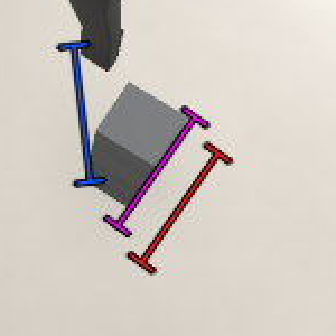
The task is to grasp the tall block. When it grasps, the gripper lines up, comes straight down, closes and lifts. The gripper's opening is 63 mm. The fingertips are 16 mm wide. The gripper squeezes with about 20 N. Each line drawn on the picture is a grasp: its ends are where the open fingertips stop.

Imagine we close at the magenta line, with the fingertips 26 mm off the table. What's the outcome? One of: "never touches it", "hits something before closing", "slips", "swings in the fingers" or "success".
success
